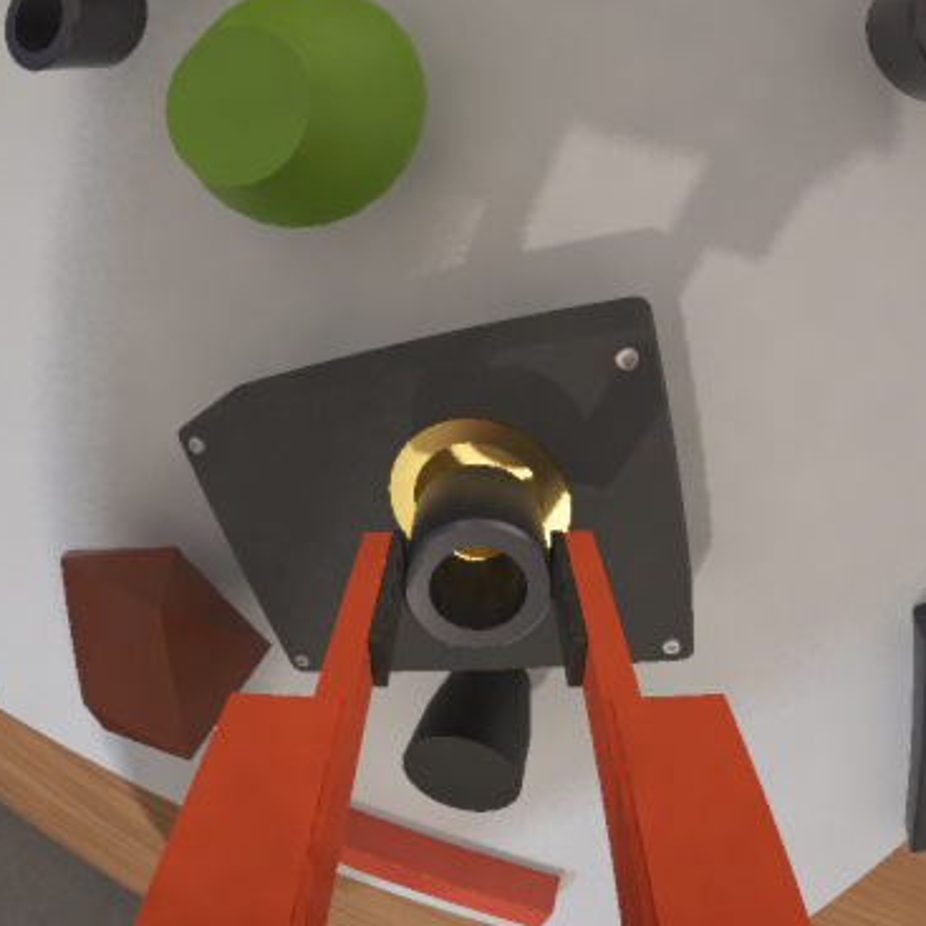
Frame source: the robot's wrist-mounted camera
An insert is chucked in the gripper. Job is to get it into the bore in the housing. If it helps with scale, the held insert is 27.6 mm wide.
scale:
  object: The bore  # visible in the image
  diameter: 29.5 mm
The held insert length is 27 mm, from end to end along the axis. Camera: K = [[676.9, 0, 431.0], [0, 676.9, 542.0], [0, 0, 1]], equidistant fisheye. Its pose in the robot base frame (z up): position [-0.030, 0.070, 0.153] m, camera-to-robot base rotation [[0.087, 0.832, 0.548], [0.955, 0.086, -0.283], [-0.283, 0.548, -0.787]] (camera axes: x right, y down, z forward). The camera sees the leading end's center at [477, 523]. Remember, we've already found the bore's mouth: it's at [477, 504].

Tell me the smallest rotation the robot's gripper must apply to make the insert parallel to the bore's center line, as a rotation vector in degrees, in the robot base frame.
[14, 6, 0]
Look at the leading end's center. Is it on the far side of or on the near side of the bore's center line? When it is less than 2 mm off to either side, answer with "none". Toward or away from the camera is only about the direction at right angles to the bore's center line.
none
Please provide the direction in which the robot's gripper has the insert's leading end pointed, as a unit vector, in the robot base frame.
[0.10, -0.23, -0.97]
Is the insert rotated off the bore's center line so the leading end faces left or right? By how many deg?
Left, 10.2°
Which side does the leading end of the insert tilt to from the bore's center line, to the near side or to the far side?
Far side
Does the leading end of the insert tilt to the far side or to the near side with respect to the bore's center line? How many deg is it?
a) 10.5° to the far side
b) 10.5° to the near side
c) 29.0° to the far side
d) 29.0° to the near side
a
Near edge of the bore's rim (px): [501, 450]
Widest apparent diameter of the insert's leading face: 128 px
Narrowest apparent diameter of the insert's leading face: 115 px
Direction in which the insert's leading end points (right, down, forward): [0.06, -0.47, 0.88]
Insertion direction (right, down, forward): [0.28, -0.55, 0.79]
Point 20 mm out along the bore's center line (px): [454, 555]
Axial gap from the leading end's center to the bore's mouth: 5 mm
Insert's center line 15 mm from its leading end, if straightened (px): [460, 563]
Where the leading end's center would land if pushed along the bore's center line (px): [483, 511]
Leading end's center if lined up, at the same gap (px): [472, 516]
